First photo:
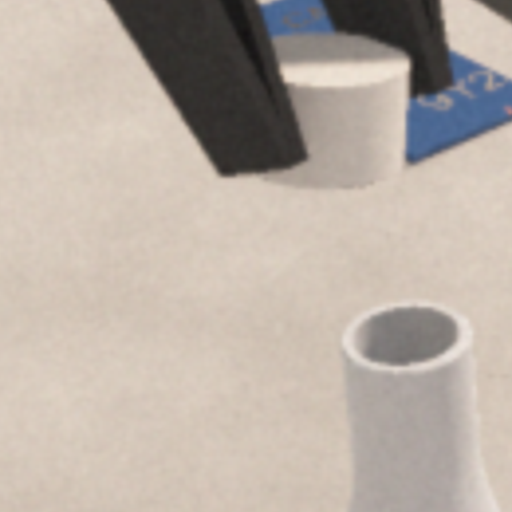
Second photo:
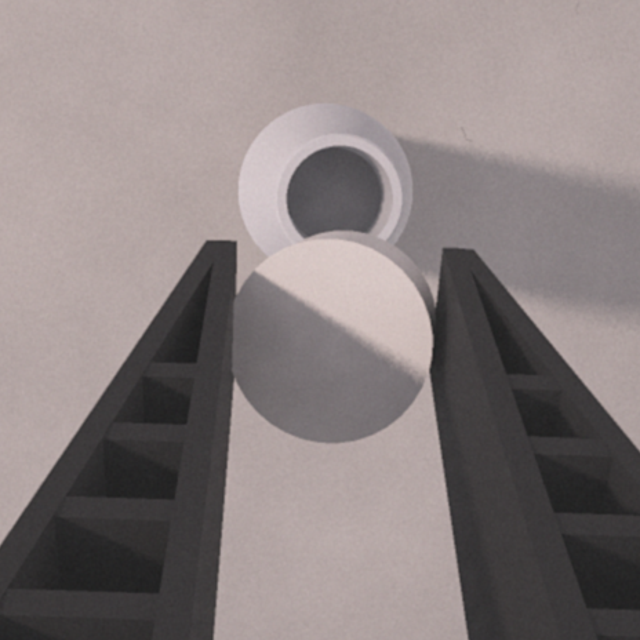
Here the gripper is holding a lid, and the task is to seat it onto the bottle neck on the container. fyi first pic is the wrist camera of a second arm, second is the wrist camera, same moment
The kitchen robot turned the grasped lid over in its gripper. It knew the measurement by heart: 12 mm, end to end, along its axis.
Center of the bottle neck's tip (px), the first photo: [406, 335]
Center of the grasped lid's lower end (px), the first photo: [322, 160]
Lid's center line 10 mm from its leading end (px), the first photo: [325, 75]
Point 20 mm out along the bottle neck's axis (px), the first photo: [392, 178]
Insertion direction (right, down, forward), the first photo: [0.01, 0.91, 0.42]
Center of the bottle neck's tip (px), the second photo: [339, 199]
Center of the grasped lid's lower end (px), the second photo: [344, 323]
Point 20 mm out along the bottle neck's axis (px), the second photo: [350, 204]
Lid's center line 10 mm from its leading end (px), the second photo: [330, 338]
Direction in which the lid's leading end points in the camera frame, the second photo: [0.18, -0.13, 0.98]
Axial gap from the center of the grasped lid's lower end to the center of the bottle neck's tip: 18 mm
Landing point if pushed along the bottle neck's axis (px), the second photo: [335, 301]
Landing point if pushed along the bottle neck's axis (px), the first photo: [336, 300]
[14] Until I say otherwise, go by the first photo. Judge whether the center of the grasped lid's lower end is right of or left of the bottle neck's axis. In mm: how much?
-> 7 mm left
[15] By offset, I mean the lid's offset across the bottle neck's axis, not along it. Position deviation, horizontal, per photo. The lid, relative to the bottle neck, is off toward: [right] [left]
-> Left
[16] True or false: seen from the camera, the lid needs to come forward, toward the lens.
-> True
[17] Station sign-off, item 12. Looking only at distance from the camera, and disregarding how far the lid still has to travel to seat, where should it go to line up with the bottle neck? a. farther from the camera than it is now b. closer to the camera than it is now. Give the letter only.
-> b
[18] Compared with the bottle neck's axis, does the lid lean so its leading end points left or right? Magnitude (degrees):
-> 7.0° left
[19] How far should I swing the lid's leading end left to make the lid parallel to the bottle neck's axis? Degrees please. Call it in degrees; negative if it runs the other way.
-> -7.0
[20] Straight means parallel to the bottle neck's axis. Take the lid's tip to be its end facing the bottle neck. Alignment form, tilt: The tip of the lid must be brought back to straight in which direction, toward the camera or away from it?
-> The tip must be brought back 6.9° away from the camera.
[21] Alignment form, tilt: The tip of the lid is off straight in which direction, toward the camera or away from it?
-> The tip is off straight by 6.9° toward the camera.
